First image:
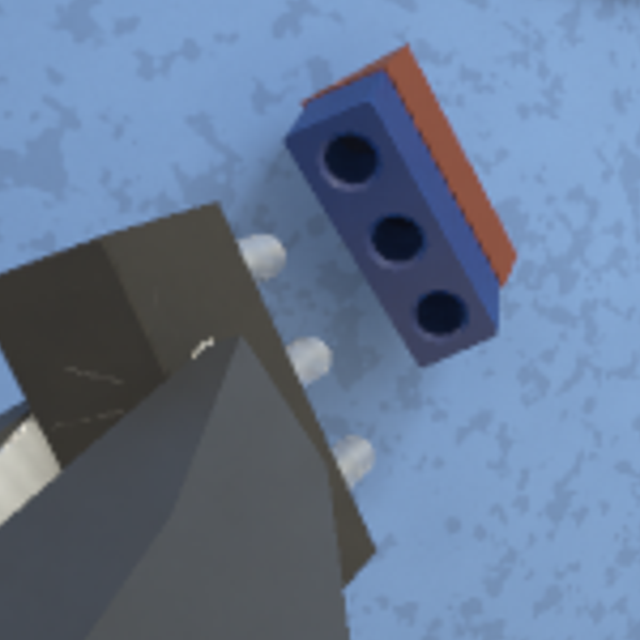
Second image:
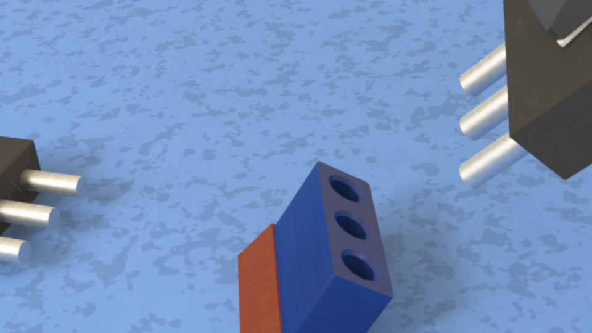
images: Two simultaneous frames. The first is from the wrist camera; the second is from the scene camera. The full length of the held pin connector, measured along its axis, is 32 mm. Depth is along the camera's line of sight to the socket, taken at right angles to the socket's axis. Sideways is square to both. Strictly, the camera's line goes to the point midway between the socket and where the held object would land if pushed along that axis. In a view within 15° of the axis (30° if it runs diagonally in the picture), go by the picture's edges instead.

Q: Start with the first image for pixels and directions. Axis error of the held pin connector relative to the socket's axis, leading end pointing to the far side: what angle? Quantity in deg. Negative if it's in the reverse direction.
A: 3.5
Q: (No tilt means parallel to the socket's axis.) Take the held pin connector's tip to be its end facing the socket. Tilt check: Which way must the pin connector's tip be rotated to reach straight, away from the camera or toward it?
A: The tip must be rotated 3.5° toward the camera.
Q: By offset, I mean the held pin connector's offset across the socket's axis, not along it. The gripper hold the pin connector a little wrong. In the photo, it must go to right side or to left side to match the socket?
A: Right side
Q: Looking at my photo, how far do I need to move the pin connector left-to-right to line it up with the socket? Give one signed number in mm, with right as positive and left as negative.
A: +5.6 mm
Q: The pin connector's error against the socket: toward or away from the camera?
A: Away
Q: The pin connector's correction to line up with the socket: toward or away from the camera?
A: Toward
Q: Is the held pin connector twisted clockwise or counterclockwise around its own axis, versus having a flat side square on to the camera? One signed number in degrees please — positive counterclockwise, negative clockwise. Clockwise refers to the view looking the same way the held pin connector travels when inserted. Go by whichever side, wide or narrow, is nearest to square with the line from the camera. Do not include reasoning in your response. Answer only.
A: -12.9
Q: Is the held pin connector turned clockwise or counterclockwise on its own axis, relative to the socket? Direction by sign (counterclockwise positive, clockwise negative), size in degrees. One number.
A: -2.1
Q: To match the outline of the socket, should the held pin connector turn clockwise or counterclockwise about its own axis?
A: Counterclockwise
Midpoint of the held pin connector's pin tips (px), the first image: [310, 357]
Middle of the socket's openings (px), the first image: [396, 241]
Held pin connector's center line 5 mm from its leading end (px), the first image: [288, 371]
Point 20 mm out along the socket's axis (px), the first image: [381, 303]
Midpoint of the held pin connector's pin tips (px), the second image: [468, 129]
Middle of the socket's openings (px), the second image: [353, 224]
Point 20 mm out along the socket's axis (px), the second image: [411, 142]
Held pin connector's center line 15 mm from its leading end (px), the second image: [534, 82]
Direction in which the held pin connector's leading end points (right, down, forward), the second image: [-0.64, 0.50, 0.58]
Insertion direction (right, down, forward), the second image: [-0.49, 0.75, 0.45]
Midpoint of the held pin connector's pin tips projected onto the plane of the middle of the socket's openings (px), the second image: [388, 239]
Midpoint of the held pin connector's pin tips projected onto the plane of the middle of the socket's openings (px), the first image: [342, 265]
